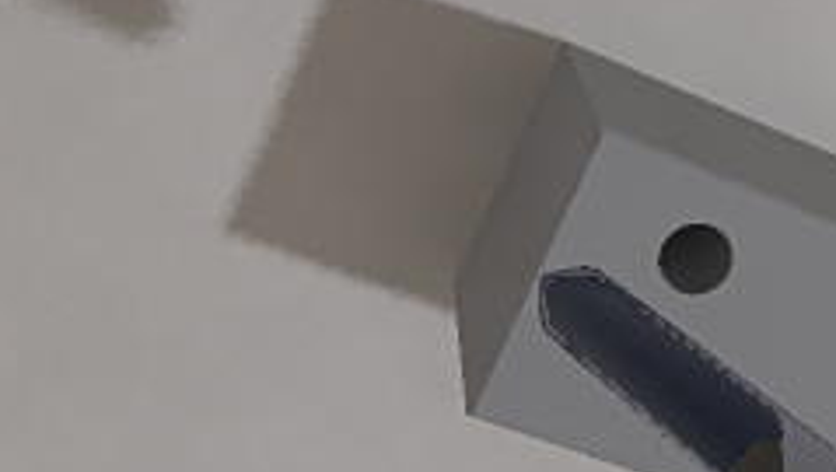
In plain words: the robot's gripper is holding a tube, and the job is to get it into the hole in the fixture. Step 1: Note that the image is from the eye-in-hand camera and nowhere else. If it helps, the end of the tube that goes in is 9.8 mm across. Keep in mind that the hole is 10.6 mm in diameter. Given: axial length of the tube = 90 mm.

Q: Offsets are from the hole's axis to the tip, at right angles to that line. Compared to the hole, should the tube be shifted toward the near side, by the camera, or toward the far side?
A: Toward the far side, 13.5 mm.
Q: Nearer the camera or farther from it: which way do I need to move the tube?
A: Farther from it.
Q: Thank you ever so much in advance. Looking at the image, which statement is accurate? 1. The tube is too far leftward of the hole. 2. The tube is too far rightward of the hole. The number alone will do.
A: 1
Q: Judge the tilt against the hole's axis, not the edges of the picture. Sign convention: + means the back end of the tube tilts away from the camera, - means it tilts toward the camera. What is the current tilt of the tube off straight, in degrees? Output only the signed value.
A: +7
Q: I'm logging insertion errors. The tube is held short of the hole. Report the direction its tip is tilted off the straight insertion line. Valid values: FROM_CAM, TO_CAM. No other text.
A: TO_CAM
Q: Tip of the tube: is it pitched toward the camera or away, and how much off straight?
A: Toward, 7°
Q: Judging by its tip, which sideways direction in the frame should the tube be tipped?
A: Right
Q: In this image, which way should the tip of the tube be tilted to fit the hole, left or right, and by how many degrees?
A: Right, 17 degrees
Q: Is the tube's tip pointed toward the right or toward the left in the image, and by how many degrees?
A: Toward the left, 17°
